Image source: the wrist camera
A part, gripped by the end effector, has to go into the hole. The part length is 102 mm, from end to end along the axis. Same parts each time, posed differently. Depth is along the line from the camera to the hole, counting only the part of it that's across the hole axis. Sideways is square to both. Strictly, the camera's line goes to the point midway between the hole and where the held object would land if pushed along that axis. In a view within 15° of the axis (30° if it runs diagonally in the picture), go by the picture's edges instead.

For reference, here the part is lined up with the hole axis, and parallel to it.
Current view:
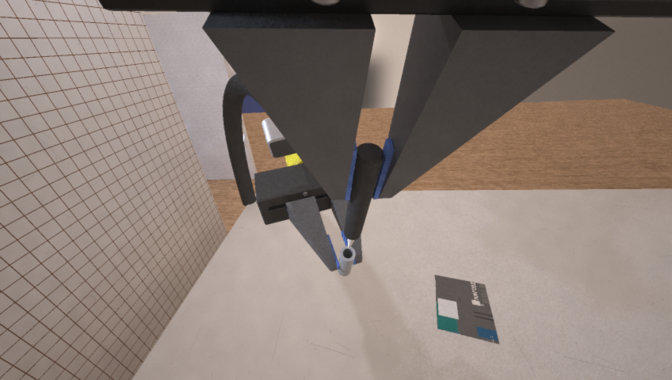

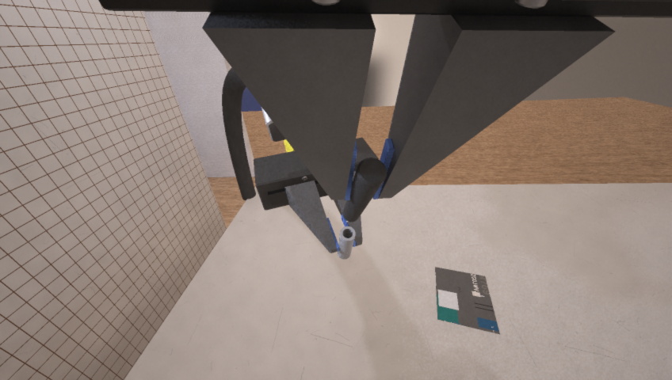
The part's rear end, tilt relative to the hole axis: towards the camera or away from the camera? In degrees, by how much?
Towards, 15°

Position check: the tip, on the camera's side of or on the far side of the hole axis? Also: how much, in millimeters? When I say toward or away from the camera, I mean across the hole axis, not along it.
Far side, 7 mm

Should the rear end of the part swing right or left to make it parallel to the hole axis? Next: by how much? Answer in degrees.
Left, 3°
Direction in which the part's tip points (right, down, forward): [-0.04, 0.30, 0.95]

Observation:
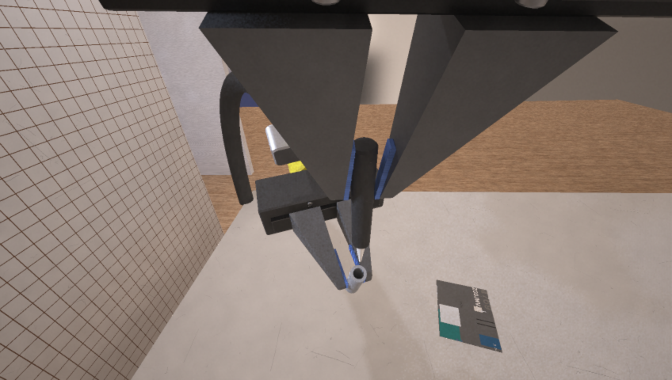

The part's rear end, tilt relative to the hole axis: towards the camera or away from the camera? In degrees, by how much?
Away, 5°

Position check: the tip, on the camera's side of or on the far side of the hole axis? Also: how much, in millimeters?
Far side, 6 mm

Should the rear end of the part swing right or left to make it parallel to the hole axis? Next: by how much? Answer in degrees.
Right, 10°
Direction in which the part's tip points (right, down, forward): [0.06, 0.67, 0.74]

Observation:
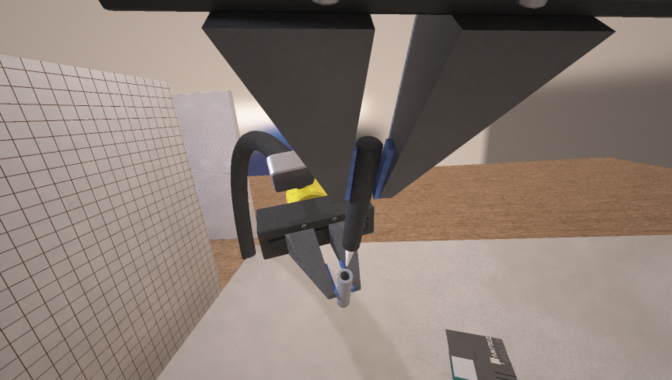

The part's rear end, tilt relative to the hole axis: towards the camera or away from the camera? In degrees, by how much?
Towards, 4°

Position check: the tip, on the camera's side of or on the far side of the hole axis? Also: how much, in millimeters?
Camera's side, 5 mm

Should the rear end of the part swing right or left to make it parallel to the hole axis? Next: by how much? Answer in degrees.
Left, 3°
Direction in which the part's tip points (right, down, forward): [-0.06, 0.70, 0.71]

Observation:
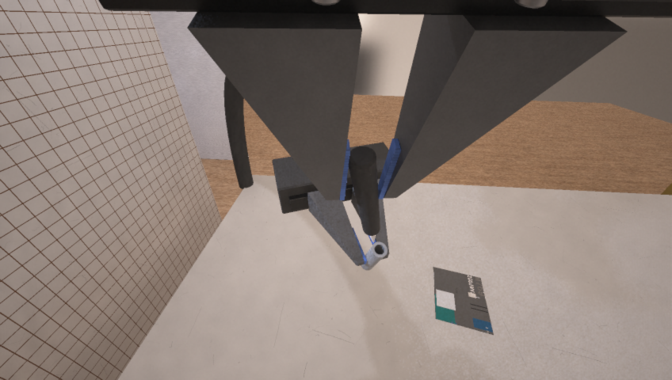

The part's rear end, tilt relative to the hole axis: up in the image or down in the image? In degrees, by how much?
0°

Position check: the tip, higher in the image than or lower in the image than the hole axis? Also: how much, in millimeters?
Higher, 4 mm

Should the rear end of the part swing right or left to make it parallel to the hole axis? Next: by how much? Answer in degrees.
Right, 16°
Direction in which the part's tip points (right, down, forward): [0.18, 0.50, 0.85]

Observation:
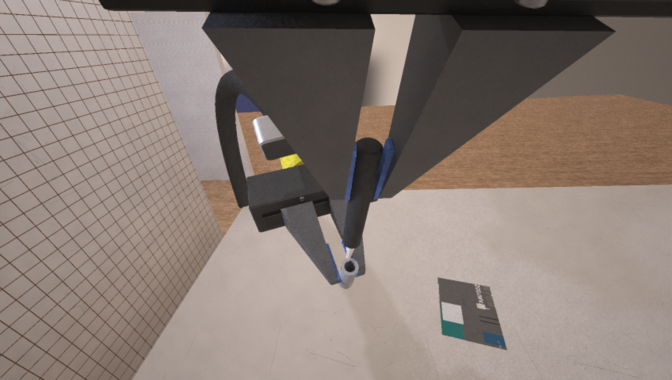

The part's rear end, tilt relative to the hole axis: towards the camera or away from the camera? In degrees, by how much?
Away, 8°

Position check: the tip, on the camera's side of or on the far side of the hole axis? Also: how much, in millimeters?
Far side, 3 mm
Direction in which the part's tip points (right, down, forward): [-0.04, 0.66, 0.75]

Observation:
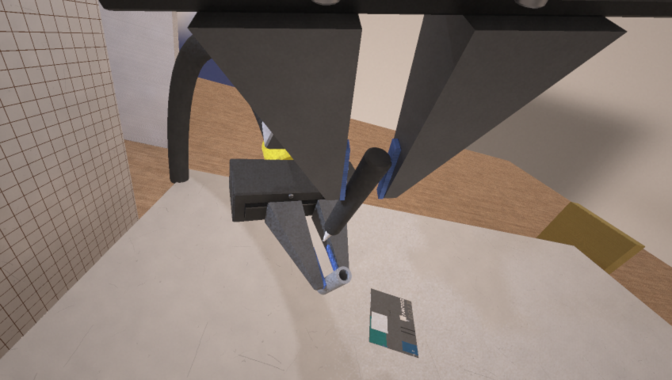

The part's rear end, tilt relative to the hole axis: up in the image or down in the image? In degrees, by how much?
Down, 3°

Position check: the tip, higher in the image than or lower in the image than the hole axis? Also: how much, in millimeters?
Higher, 22 mm

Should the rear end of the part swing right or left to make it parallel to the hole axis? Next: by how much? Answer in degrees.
Right, 8°
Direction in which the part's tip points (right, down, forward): [-0.25, 0.48, 0.84]

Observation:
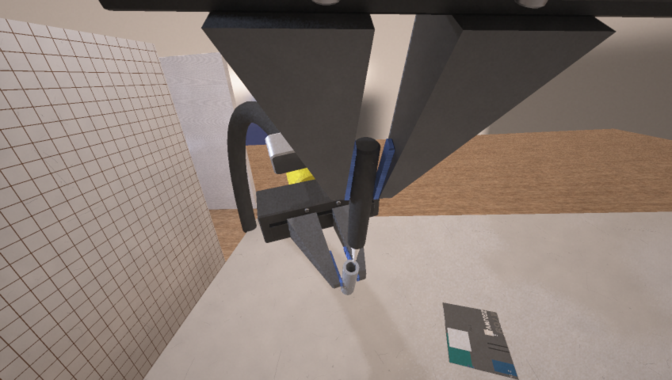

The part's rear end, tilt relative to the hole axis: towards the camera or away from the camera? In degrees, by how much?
Away, 1°

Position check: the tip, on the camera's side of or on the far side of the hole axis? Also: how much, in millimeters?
Camera's side, 1 mm

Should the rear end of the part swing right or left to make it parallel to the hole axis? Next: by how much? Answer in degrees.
Right, 2°
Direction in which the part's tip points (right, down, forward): [0.01, 0.67, 0.74]
